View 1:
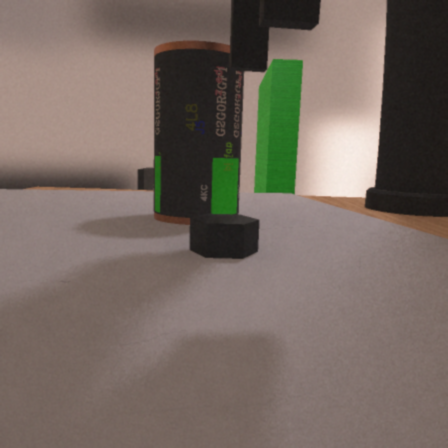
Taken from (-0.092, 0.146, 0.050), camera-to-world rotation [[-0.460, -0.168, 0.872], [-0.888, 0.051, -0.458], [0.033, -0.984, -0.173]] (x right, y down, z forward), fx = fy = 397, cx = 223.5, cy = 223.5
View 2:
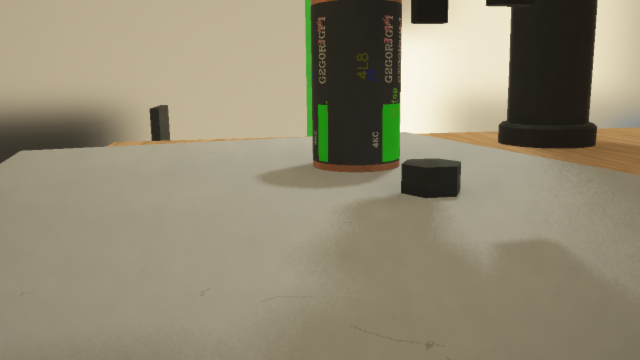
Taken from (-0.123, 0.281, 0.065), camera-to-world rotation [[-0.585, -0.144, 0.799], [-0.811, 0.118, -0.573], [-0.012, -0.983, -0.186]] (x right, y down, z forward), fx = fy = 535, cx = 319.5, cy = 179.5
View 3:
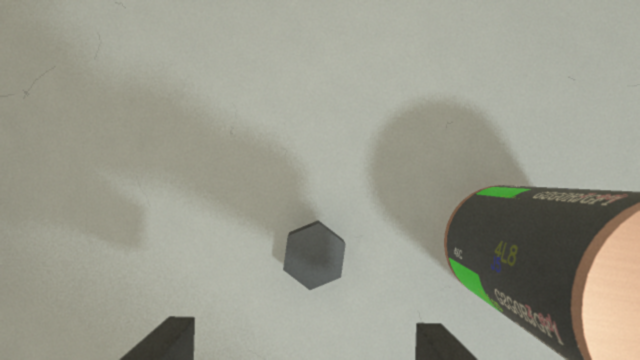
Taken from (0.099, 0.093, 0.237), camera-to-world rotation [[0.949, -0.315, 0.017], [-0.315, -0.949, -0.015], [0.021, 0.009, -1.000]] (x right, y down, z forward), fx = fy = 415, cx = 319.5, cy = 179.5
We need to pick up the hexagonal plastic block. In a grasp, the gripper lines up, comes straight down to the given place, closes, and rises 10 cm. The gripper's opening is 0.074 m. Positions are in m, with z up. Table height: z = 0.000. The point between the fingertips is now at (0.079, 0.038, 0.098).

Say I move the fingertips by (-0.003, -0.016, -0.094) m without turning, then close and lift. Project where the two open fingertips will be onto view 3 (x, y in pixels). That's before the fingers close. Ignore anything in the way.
(244, 307) and (376, 311)

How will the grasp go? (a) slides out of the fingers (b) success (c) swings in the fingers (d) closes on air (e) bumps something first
d

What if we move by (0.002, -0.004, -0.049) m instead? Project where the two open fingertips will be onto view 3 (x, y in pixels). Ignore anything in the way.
(233, 310) and (396, 314)

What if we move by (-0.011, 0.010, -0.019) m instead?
(172, 310) and (367, 316)
